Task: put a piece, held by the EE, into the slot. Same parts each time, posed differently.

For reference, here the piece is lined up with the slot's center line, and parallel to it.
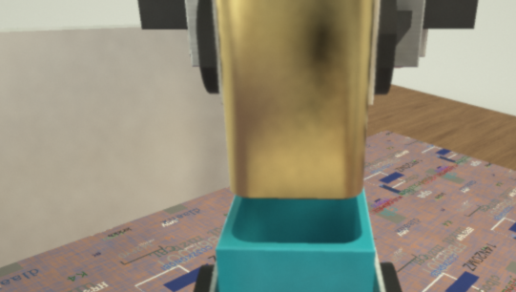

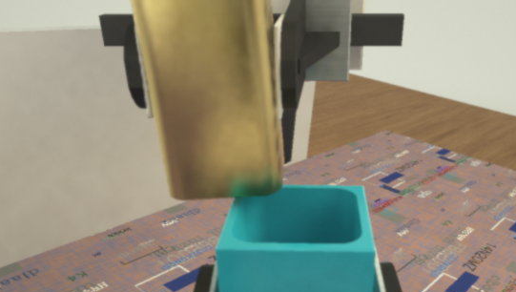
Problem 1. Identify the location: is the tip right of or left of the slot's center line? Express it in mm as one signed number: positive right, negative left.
-14.6

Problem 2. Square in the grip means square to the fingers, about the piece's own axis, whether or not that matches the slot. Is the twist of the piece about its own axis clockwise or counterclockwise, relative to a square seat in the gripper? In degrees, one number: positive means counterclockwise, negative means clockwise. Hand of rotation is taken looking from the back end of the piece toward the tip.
3

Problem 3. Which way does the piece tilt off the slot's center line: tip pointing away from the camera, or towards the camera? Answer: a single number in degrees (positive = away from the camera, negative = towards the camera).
0
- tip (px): [230, 176]
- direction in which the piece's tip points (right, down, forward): [0.06, 0.88, 0.48]

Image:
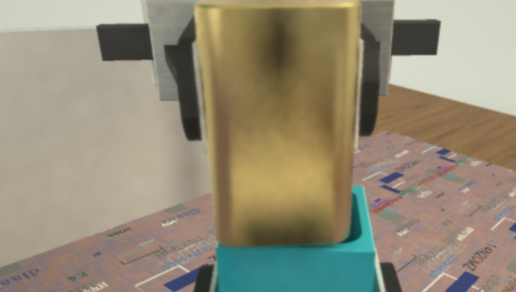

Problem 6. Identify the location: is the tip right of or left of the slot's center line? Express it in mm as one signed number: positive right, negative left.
-3.4

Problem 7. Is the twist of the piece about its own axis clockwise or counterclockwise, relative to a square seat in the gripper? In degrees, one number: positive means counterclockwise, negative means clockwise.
0

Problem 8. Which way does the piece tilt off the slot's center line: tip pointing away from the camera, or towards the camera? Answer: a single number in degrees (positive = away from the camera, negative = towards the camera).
0
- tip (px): [281, 215]
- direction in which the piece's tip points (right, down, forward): [0.01, 0.88, 0.48]

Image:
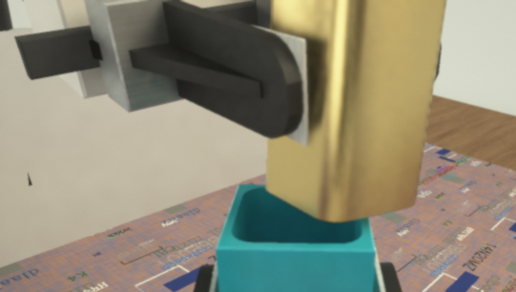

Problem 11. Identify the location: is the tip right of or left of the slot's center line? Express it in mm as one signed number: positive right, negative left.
8.5

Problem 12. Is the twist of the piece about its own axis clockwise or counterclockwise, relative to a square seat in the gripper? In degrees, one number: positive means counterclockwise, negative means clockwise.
0

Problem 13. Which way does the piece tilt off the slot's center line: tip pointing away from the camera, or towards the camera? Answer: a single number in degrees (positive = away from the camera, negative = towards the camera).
-6
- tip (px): [339, 196]
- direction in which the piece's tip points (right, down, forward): [-0.05, 0.92, 0.39]

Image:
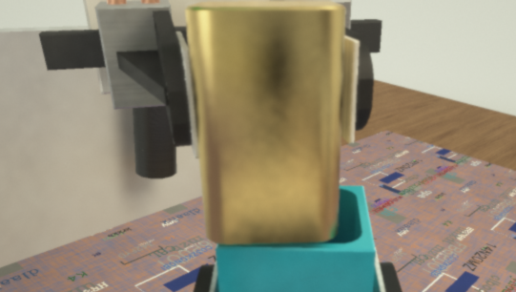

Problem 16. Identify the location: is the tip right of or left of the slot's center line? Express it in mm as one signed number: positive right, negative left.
-5.4

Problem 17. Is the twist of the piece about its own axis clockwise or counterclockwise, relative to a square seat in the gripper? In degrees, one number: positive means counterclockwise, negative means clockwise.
-12

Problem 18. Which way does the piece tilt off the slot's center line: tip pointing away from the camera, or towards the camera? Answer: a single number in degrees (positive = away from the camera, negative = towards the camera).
-2
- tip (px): [272, 216]
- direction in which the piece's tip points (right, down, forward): [0.00, 0.90, 0.44]

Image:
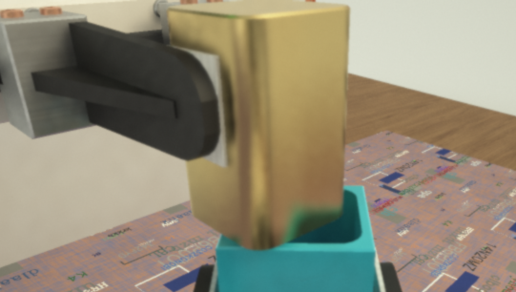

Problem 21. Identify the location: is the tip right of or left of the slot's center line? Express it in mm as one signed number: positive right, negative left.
-6.5

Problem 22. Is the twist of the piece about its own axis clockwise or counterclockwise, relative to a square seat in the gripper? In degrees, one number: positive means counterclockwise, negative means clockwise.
0

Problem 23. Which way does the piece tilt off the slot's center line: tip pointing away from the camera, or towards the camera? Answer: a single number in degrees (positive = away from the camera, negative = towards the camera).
0
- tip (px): [267, 213]
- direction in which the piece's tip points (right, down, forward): [0.01, 0.88, 0.48]

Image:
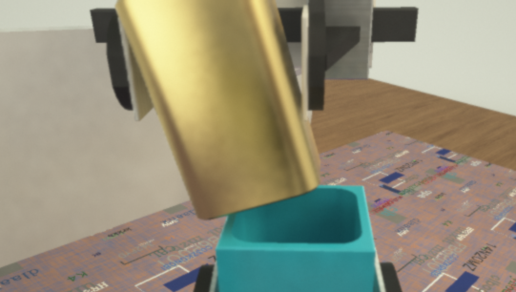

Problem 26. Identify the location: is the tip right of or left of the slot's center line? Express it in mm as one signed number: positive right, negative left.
-7.2

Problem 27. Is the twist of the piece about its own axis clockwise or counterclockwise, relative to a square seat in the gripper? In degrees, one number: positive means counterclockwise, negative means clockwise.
-1

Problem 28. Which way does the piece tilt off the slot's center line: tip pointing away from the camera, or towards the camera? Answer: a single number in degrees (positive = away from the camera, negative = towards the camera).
-8
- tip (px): [262, 188]
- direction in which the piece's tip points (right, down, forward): [0.28, 0.89, 0.35]

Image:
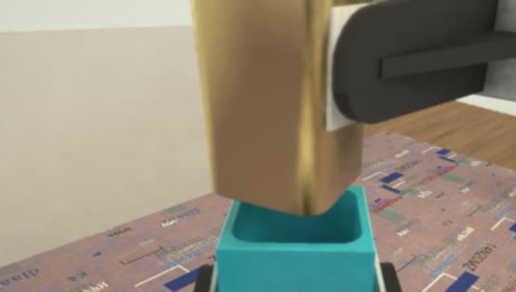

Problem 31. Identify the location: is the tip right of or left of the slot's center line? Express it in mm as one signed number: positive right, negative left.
-1.9

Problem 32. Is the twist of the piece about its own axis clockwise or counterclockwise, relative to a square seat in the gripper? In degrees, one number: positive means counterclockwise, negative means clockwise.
16

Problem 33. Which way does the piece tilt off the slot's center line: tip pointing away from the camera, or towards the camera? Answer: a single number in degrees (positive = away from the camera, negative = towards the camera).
3
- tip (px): [288, 179]
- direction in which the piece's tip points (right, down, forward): [0.01, 0.85, 0.53]
